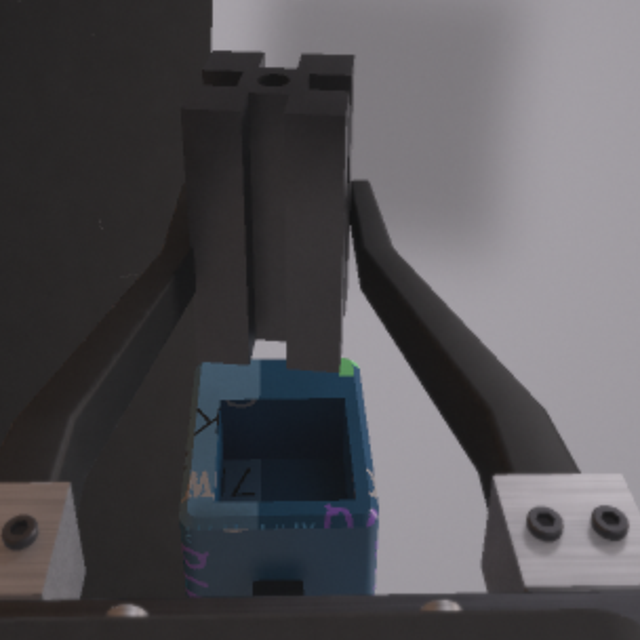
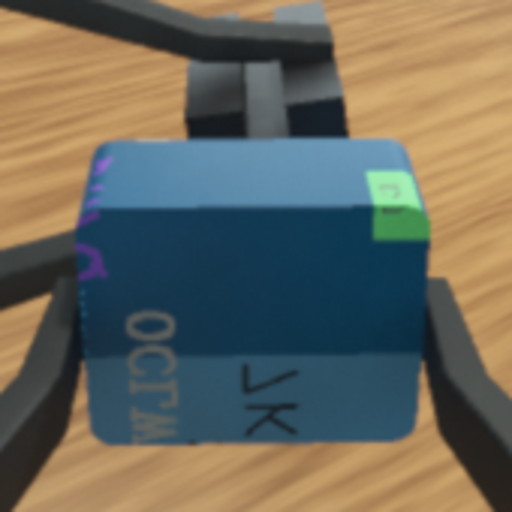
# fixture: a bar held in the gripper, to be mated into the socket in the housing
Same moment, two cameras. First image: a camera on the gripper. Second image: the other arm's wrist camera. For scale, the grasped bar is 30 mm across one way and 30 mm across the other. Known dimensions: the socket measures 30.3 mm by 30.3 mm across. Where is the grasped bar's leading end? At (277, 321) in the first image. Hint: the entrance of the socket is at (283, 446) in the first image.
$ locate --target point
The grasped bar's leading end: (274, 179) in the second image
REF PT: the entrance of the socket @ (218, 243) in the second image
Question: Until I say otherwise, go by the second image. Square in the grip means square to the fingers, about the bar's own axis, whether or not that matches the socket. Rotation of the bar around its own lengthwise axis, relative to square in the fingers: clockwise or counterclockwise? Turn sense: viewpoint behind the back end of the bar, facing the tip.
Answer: clockwise
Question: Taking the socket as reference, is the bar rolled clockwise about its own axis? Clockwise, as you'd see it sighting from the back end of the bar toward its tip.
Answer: yes
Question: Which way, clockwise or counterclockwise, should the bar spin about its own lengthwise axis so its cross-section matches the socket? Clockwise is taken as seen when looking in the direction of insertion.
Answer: counterclockwise
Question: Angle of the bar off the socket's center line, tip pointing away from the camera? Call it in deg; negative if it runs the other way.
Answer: 0
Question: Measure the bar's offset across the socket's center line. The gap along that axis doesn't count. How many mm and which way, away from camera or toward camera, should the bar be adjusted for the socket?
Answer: 1.2 mm toward the camera.
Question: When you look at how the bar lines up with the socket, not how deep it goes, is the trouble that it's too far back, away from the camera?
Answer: Yes
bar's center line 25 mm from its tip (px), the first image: (275, 227)
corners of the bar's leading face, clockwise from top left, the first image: (224, 278), (348, 286), (339, 373), (197, 361)
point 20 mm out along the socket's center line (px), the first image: (282, 378)
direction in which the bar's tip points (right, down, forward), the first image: [0.02, 0.90, 0.44]
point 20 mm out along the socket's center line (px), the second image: (218, 192)
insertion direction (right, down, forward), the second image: [0.02, 0.45, -0.89]
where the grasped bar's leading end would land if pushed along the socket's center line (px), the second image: (280, 247)
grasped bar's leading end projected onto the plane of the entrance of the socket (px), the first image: (279, 412)
